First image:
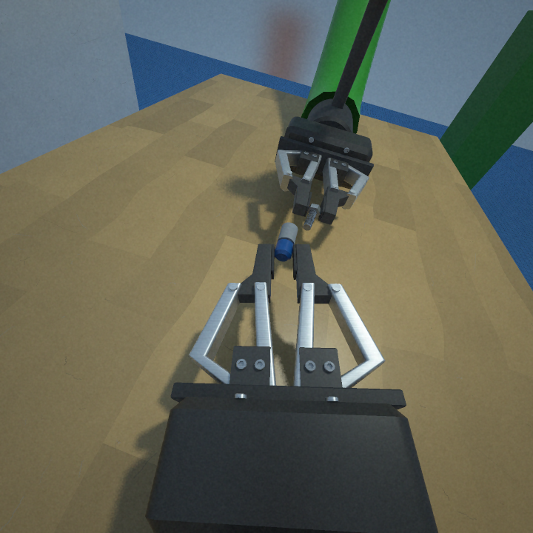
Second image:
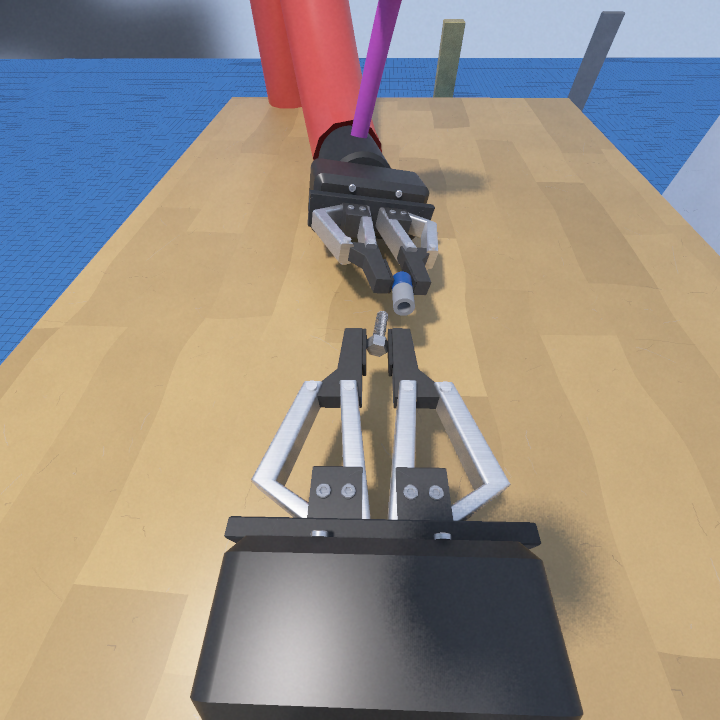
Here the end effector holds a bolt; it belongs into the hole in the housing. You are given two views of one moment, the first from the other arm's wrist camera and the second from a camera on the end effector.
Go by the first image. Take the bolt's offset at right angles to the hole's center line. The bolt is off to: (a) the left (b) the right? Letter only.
b
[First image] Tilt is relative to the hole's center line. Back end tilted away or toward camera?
away
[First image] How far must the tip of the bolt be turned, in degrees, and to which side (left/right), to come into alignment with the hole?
7 degrees, right
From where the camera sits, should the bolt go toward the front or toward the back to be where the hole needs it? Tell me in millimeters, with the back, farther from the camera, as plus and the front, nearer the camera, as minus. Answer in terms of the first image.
-1 mm
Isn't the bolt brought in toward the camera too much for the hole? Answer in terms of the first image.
No
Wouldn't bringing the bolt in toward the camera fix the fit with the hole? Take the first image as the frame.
Yes
